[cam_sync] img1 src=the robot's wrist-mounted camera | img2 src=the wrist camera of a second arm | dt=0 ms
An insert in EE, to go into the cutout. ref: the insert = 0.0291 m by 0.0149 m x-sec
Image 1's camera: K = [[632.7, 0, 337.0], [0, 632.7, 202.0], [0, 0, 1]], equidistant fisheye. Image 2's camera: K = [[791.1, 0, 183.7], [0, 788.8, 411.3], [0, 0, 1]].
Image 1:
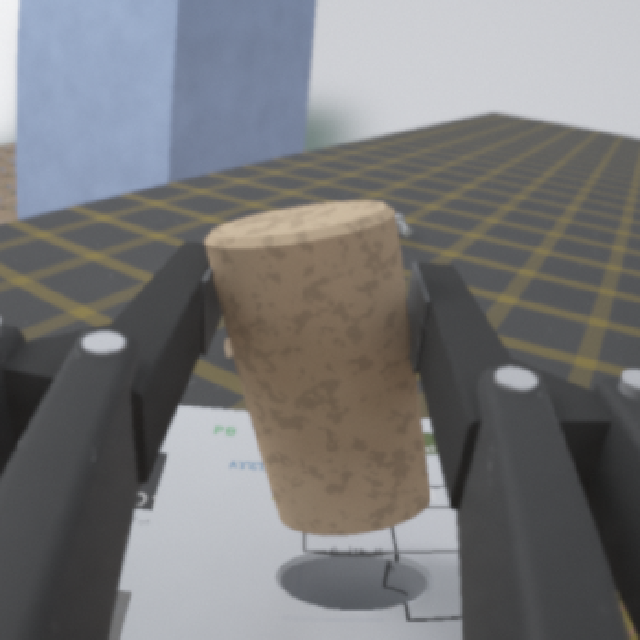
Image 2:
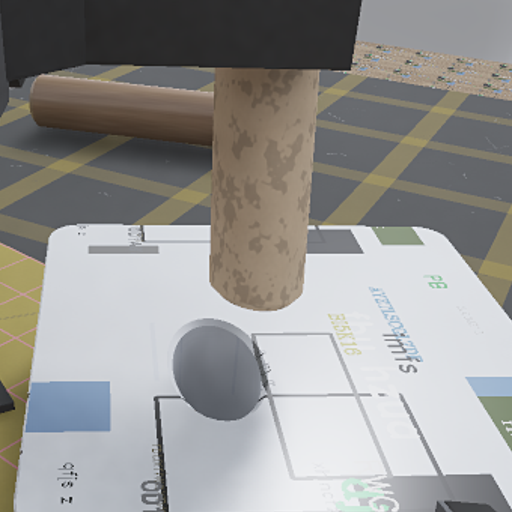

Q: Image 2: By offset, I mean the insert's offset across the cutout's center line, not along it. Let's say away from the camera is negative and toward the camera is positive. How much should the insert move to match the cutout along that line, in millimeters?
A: +2 mm
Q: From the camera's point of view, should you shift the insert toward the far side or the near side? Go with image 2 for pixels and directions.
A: The near side
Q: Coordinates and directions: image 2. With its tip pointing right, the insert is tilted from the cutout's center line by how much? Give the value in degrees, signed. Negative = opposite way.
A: 3
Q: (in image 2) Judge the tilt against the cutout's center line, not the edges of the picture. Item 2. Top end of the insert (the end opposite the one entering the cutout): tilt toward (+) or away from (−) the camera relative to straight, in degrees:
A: -14°
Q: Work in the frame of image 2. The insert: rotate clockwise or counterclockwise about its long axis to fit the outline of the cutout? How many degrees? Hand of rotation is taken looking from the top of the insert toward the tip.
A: counterclockwise, 3 degrees
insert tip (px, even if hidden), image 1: (355, 511)
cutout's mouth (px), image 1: (355, 579)
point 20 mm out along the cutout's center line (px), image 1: (367, 508)
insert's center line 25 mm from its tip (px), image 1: (334, 409)
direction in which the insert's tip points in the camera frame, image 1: [0.16, 0.95, 0.28]
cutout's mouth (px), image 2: (216, 364)
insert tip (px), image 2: (254, 289)
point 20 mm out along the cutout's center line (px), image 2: (225, 258)
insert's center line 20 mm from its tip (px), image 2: (261, 160)
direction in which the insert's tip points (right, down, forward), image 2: [-0.01, 0.92, 0.39]
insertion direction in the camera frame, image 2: [-0.04, 0.79, 0.61]
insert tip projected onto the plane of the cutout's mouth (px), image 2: (247, 361)
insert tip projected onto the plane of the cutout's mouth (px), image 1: (347, 560)
